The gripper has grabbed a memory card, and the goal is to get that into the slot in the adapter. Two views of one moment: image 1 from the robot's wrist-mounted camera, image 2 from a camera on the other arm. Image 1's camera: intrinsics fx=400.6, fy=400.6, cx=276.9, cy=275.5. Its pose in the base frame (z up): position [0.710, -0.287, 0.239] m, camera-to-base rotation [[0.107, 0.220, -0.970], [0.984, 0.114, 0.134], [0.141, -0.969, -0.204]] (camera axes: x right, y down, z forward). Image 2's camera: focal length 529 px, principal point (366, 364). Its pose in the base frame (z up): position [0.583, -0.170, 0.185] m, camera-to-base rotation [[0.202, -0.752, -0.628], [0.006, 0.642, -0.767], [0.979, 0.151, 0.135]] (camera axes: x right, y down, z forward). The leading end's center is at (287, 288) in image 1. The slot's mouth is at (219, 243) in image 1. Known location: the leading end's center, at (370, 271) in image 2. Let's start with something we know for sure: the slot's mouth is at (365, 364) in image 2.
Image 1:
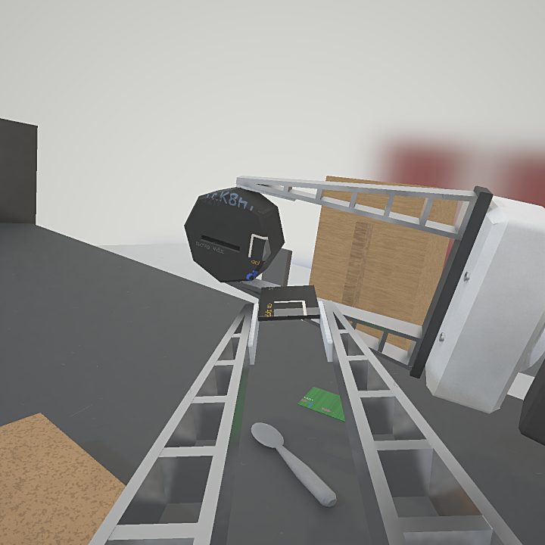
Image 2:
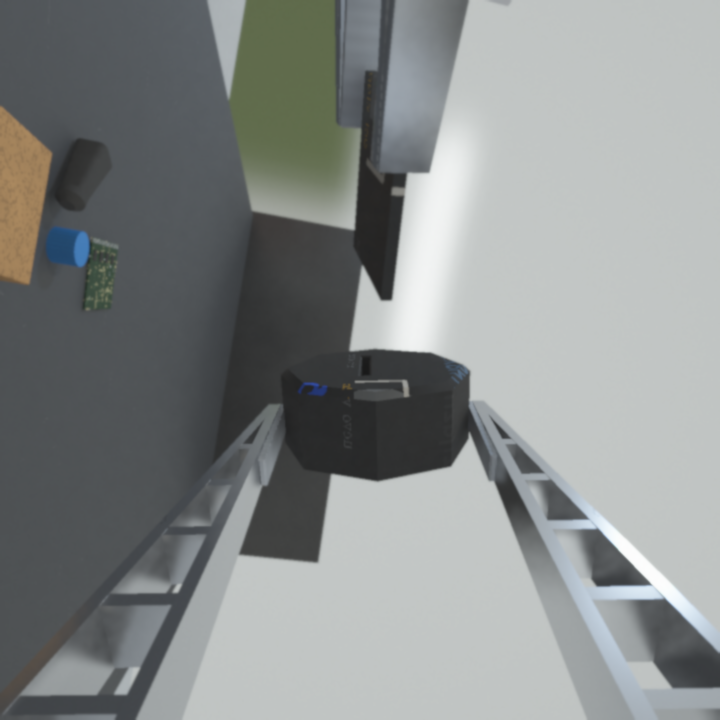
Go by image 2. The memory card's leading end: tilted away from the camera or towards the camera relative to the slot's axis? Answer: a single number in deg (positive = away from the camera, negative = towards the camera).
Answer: 21
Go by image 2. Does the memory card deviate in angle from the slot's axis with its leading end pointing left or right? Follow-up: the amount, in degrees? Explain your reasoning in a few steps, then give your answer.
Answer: Leading end at (370, 271)
10 mm back along its center line: (375, 219)
If it were straight, that would be at (369, 216)
The difference has a component of 5.6 px right
At about 5.55 px/mm, that's 5.6 / 5.55 = 1.0 mm
Its tail end leans asin(1.0 / 10) = 6° that way, so its leading end points left
Final answer: 6 deg left
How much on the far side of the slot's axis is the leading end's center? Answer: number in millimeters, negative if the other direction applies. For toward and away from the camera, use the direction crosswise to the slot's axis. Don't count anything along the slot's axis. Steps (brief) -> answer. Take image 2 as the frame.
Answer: Image 2: leading end at (370, 271), slot at (365, 364)
Image 1: leading end at (287, 288), slot at (219, 243)
Let g be the gap along the axis, d the offset away from image 2's camera, and s the offset to the right in image 2
s ≈ 1.8 mm
In image 2 it looks 17.4 mm out along the axis: 0.97 g + 0.23 d = 17.4
In image 1 it looks 32.4 mm across the axis (down is positive): -0.64 d - 0.77 s = 32.4
Solving: g = 30.5 mm, d = -52.8 mm
Final answer: -52.8
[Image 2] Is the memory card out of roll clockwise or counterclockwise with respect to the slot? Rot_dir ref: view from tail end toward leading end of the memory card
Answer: counterclockwise
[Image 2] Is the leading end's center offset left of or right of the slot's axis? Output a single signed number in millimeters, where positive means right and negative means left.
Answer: 1.8
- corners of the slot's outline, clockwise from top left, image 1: (201, 235), (239, 247), (238, 251), (201, 239)
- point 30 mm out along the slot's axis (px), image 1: (189, 259)
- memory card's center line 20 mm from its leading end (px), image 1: (288, 305)
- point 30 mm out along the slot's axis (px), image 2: (362, 262)
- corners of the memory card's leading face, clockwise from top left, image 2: (353, 247), (363, 247), (392, 301), (380, 301)
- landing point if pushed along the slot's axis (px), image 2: (374, 425)
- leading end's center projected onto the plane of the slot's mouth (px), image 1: (308, 266)
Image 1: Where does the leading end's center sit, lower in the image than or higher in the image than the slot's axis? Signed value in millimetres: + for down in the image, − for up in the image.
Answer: 7.0
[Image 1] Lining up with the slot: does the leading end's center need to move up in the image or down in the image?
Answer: up
